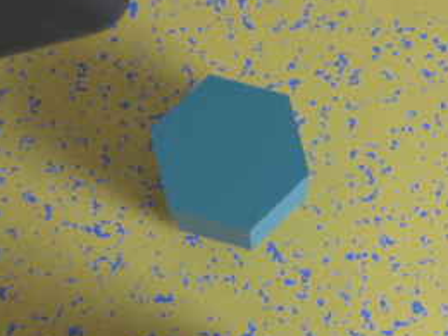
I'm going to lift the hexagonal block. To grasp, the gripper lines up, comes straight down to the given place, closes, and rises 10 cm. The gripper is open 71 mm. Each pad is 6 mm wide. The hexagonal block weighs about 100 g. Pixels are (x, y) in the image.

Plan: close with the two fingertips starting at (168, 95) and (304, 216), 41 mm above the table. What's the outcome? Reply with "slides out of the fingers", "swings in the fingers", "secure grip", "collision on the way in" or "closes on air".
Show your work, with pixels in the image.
Way in: clear.
The fingers overlap it by 3 mm from their tips.
Width at the pads: 55 mm
Once gripped, the pads press on it head-on.
Weight: about 100 g
Center of mass: (231, 165), 1 mm horizontally from the middle of where it's gripped
The pads can hold that.
Answer: secure grip
